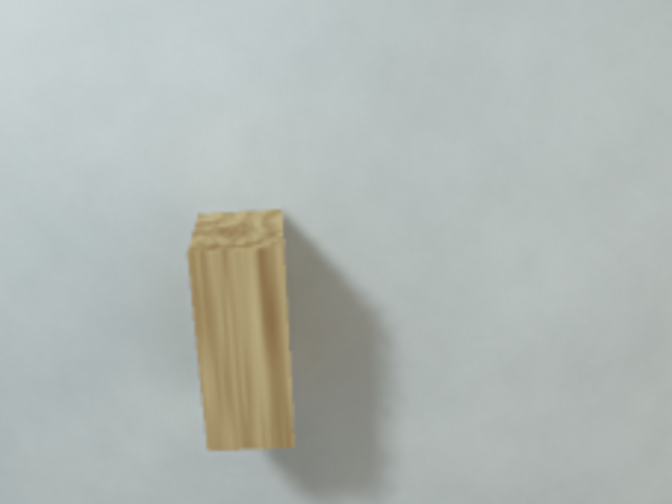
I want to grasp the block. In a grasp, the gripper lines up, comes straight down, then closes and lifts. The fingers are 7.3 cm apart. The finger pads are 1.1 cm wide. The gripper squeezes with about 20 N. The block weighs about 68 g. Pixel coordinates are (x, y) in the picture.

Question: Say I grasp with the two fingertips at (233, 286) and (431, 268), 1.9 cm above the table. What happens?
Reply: A finger hits the block on the way in.
